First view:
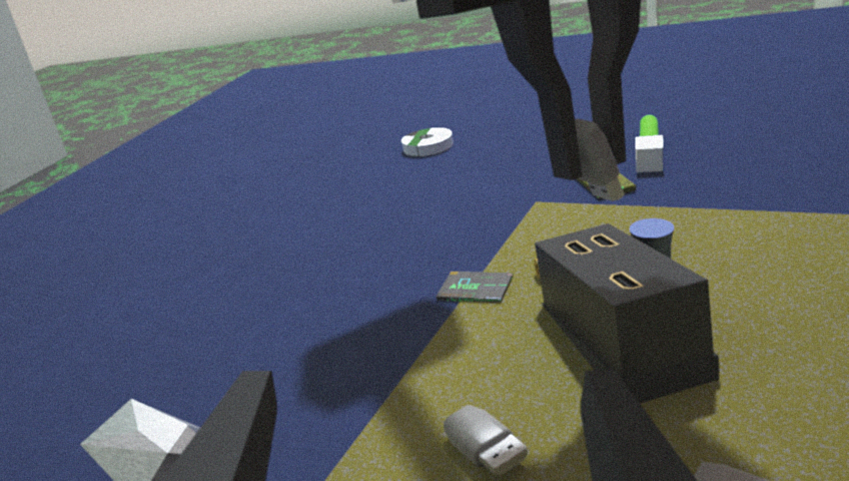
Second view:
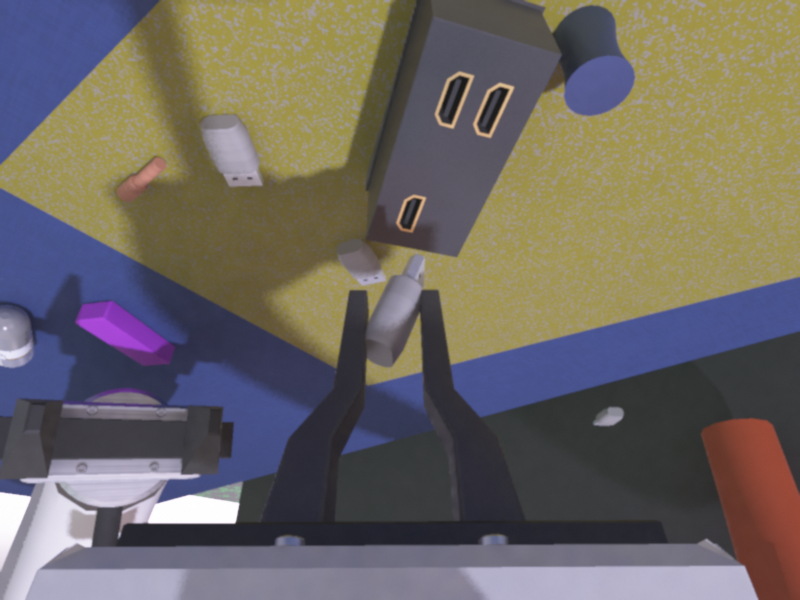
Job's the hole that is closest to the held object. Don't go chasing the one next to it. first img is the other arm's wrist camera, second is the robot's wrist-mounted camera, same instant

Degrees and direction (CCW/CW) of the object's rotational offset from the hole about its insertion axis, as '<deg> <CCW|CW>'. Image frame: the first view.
15.5 CCW
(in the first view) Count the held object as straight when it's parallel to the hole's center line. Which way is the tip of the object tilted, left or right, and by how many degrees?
Right, 12.6 degrees
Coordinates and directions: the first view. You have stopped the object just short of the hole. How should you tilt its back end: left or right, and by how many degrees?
Right, 12.6°
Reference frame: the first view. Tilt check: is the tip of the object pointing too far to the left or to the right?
right
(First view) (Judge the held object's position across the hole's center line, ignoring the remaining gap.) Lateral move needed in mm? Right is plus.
3 mm
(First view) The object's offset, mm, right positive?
-3 mm
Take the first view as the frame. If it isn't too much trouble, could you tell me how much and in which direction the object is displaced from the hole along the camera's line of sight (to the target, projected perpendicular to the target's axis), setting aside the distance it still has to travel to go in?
6 mm away from the camera
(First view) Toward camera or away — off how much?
6 mm away from the camera.
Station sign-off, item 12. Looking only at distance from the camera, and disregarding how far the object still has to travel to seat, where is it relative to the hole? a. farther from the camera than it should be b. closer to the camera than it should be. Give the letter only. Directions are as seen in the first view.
a
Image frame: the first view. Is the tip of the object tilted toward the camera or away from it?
away
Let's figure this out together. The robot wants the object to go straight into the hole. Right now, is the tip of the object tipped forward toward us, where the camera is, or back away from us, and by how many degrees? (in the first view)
Back away from us, 18.6 degrees.
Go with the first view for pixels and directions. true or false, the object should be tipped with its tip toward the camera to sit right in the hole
true
